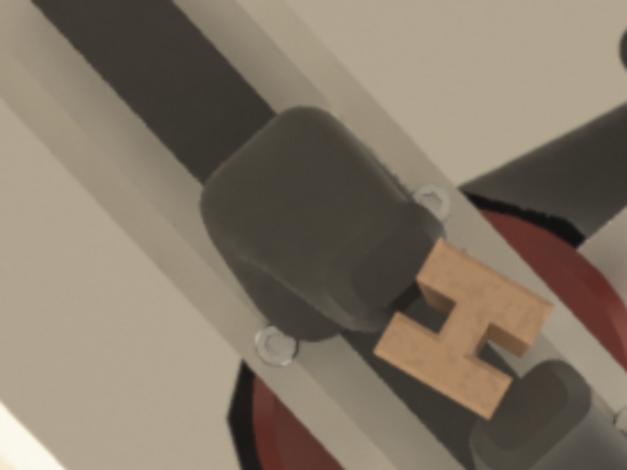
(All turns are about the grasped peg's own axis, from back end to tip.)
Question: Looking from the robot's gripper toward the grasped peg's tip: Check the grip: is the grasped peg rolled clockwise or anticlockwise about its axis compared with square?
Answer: Clockwise
